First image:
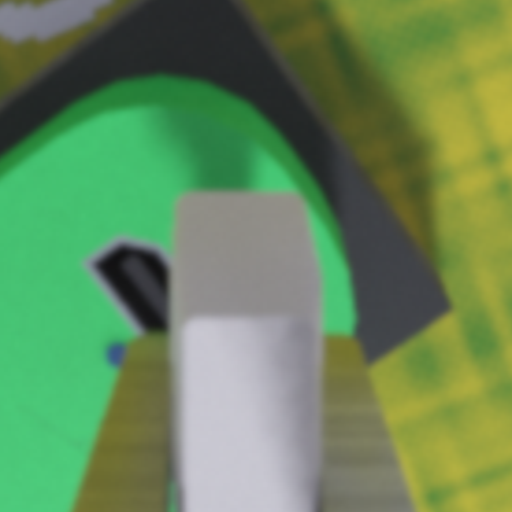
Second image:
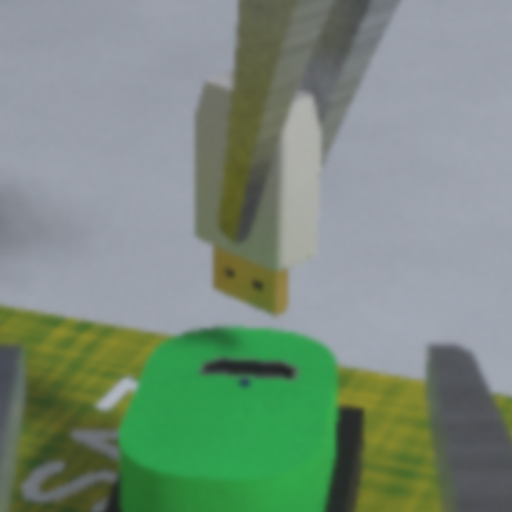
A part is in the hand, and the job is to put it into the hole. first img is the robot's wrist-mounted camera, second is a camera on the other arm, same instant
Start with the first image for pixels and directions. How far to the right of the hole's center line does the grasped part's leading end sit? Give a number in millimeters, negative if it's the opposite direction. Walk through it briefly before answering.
Tip at (237, 292), hole at (170, 317)
Gap along the axis ≈ 8.8 mm
Pushed straight in, it lands at (237, 264)
Its miss has a component of 67.8 px to the right
Scale that way ≈ 12.69 px/mm
Offset = 67.8 / 12.69 = 5.3 mm
=> 5.3

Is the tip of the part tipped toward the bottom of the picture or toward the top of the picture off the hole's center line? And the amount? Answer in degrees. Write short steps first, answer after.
Tip at (237, 292)
30 mm back along its center line: (247, 424)
If it were straight, that would be at (236, 418)
The difference has a component of 5.5 px toward the bottom of the picture
At about 15.79 px/mm, that's 5.5 / 15.79 = 0.3 mm
Its tail end leans asin(0.3 / 30) = 1° that way, so its tip points toward the top of the picture
=> 1° up

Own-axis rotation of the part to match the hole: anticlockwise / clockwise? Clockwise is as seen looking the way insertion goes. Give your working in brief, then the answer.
Across its tip, its midline runs from (207, 292) to (267, 291)
Matched to the hole, that would run from (213, 309) to (262, 274)
So it's rolled about 36° clockwise
=> anticlockwise

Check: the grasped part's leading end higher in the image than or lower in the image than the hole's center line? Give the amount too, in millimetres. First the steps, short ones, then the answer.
Tip at (237, 292), hole at (170, 317)
Gap along the axis ≈ 8.8 mm
Pushed straight in, it lands at (237, 264)
Its miss has a component of 53.7 px toward the top of the picture
Scale that way ≈ 12.25 px/mm
Offset = 53.7 / 12.25 = 4.4 mm
=> 4.4 mm higher
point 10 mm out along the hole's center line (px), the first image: (165, 353)
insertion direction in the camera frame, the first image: [0.01, -0.34, 0.94]
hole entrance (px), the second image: (249, 368)
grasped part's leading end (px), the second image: (253, 299)
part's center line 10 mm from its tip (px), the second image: (254, 241)
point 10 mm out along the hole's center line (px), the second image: (249, 311)
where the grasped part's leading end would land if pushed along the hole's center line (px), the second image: (253, 348)
